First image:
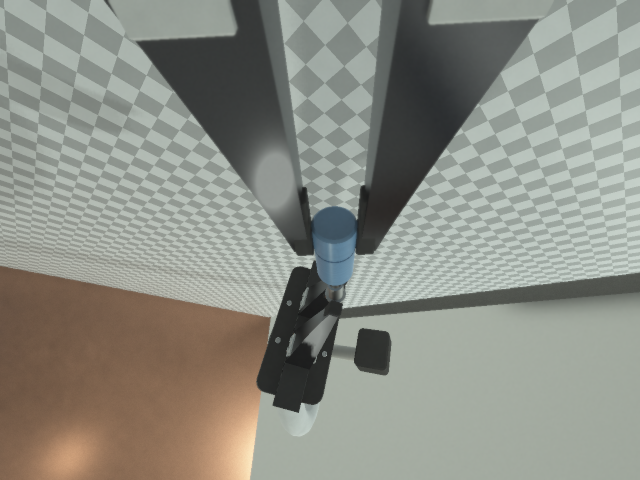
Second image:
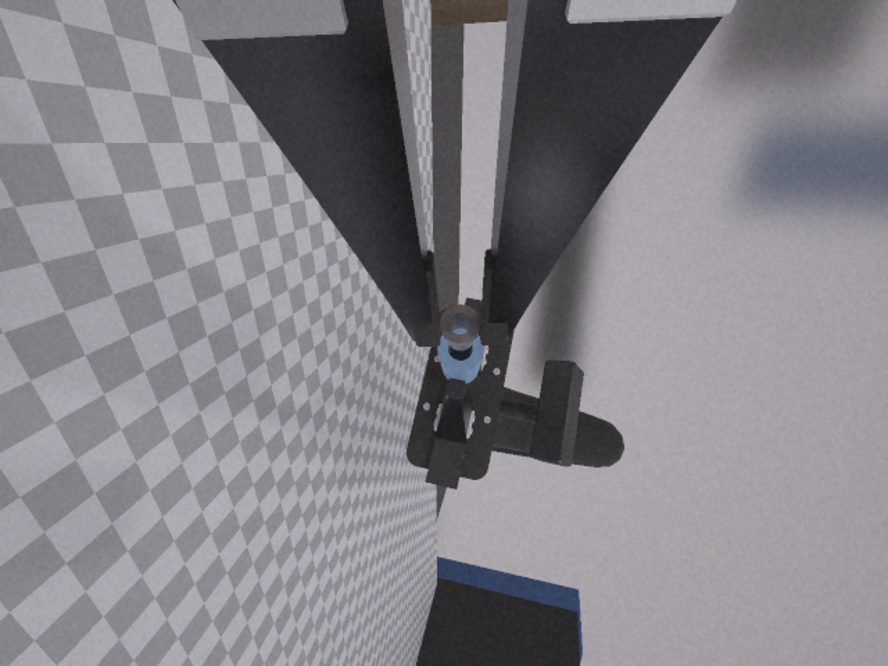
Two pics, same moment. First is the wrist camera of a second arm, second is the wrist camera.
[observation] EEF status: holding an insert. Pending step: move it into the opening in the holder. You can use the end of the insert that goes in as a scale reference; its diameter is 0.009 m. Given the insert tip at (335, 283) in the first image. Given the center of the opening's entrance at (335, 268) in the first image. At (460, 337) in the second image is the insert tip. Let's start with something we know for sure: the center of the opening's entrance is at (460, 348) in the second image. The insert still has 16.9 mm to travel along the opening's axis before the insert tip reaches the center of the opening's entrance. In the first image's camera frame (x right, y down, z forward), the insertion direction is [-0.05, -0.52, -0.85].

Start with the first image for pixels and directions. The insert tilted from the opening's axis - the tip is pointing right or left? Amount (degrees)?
0°
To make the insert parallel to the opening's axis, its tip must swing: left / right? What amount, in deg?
0°
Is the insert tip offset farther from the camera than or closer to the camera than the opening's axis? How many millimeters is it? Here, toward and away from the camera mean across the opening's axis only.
Closer, 0.1 mm
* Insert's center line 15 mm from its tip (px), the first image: (335, 293)
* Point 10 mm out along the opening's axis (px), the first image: (335, 277)
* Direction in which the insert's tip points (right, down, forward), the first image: [-0.05, -0.52, -0.85]
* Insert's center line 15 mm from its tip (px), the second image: (460, 325)
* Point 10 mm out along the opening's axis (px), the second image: (460, 342)
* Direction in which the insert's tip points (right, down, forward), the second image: [0.04, 0.24, 0.97]
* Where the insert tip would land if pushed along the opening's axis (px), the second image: (460, 348)
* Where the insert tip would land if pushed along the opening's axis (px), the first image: (335, 269)
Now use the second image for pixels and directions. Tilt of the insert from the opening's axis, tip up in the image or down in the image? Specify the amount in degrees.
0°
